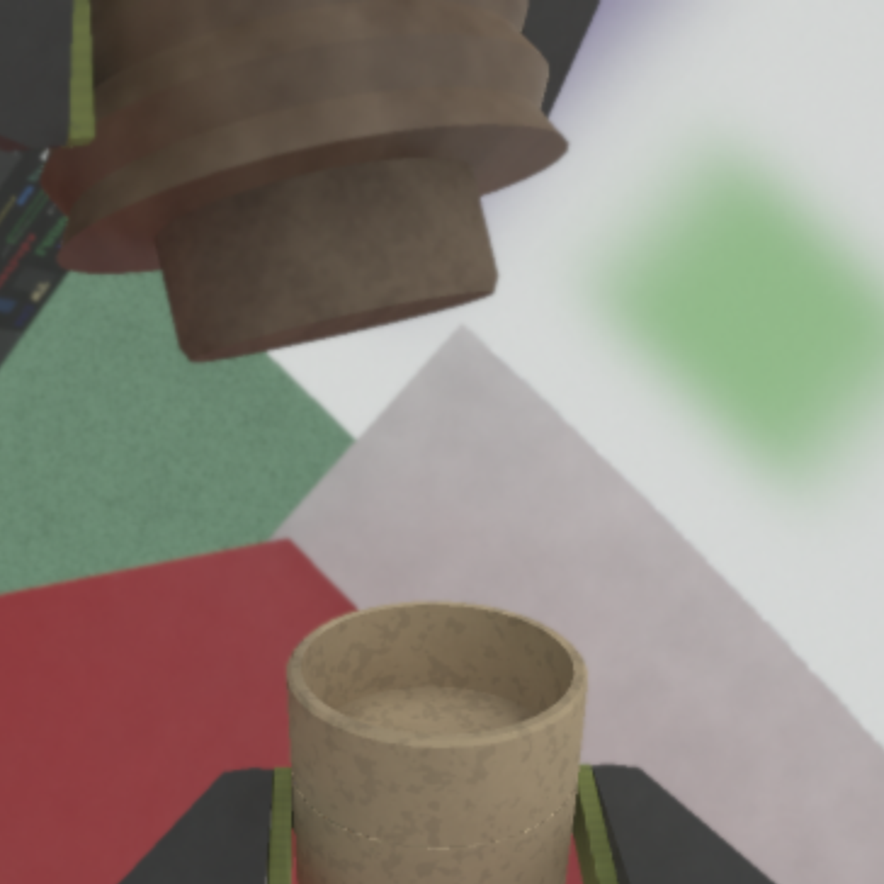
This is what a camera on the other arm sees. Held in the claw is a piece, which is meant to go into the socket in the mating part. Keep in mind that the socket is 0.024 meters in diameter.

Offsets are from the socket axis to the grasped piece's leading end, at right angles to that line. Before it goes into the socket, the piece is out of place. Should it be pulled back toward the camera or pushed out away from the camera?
Pushed out
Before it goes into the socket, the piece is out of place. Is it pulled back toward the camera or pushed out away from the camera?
Pulled back
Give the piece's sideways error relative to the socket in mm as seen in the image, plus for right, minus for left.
-7.5 mm
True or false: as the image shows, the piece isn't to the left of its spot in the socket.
False
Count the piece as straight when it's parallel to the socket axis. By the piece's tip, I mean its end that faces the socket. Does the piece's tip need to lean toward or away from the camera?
It needs to lean away from the camera.
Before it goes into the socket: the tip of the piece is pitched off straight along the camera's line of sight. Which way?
Toward the lens
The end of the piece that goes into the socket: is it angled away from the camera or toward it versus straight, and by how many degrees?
Toward the camera, 13°
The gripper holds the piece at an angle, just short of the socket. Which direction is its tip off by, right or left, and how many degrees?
Right, 12 degrees
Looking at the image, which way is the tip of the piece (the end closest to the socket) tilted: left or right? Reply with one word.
right
